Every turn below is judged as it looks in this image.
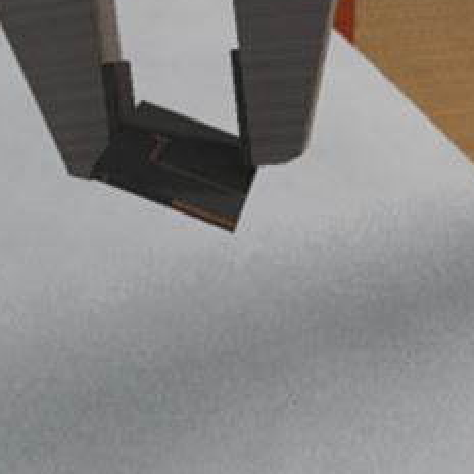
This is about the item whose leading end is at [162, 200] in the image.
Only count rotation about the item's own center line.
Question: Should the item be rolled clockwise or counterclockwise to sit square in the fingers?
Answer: Counterclockwise
